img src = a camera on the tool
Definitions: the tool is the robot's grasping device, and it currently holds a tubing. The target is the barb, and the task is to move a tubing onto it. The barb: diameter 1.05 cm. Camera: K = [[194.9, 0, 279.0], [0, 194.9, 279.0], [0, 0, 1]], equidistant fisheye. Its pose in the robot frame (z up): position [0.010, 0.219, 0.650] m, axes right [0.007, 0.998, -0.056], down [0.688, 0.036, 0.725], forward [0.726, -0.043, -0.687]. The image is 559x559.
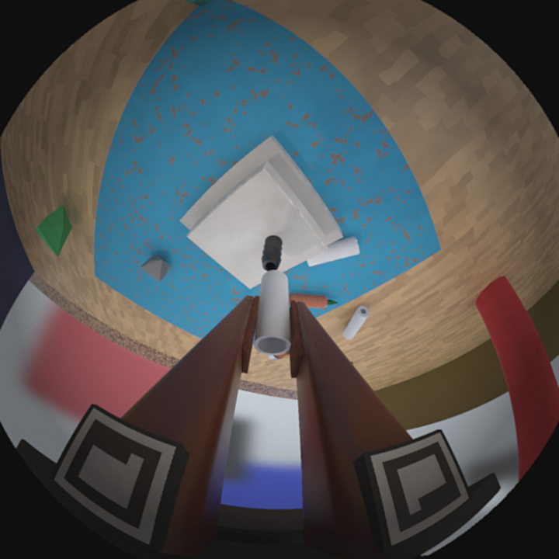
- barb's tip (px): (270, 266)
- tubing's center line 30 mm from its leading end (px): (272, 325)
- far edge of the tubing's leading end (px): (273, 290)
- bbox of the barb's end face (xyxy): [262, 259, 278, 271]
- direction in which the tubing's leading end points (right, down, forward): [0.00, -0.60, 0.80]
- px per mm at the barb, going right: 2.0
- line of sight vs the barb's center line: 43.0°
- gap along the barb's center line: 3 mm
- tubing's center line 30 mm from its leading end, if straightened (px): (269, 332)
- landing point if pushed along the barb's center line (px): (274, 276)
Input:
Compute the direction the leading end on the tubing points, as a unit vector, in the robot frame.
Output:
[0.17, -0.06, -0.98]
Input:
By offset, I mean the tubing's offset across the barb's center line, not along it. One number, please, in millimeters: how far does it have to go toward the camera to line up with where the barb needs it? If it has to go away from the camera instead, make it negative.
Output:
+7 mm
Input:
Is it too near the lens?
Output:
No
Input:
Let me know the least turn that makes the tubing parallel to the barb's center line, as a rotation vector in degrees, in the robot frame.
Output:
[3, 10, 0]
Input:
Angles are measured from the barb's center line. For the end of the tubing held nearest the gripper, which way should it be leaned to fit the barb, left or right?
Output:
left
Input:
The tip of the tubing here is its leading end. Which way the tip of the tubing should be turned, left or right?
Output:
It should be turned to the right.
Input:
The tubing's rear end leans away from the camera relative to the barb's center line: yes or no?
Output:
no
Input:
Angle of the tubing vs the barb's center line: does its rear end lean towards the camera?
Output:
yes
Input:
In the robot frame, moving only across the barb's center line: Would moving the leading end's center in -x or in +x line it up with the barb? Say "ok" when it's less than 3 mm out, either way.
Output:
-x
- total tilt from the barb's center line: 10.4°
